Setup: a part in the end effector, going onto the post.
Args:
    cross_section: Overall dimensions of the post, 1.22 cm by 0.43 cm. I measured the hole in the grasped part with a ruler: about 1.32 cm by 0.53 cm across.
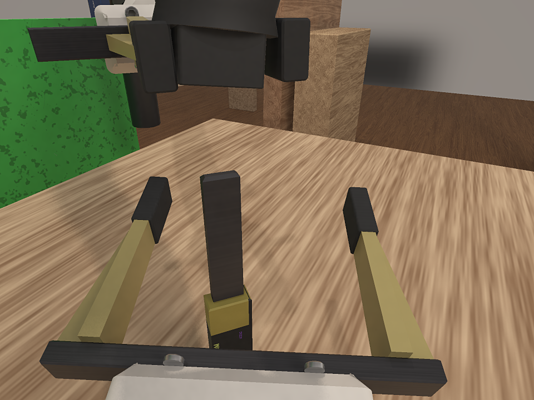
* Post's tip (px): (219, 173)
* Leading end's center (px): (217, 85)
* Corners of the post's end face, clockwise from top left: (203, 174), (234, 170), (235, 172), (204, 177)
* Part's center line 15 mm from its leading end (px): (218, 15)
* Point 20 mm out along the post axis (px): (215, 111)
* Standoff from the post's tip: 29.9 mm
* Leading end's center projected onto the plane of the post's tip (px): (223, 194)
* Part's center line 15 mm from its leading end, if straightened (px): (213, 15)
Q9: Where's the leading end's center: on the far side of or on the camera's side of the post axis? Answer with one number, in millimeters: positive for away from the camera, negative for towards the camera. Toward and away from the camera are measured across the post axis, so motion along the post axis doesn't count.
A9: -14.2
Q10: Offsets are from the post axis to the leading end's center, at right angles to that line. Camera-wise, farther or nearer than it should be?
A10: Nearer
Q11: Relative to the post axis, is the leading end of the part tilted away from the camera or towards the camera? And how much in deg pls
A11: Towards, 8 degrees
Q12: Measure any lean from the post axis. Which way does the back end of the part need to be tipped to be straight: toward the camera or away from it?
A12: The back end needs to be tipped toward the camera.
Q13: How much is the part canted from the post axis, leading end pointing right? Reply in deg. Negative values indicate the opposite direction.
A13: -4
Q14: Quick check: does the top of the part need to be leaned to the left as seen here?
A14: Yes.
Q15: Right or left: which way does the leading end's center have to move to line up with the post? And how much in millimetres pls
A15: Left, 0.8 mm
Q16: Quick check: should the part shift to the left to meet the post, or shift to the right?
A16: It should shift to the left.
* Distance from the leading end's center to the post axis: 14.3 mm
